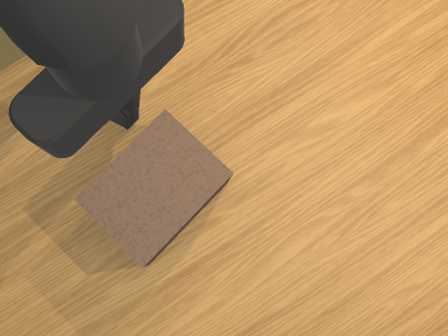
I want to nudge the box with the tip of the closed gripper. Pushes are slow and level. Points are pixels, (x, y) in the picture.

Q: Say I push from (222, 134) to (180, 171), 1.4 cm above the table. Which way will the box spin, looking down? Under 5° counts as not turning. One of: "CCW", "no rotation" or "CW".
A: no rotation
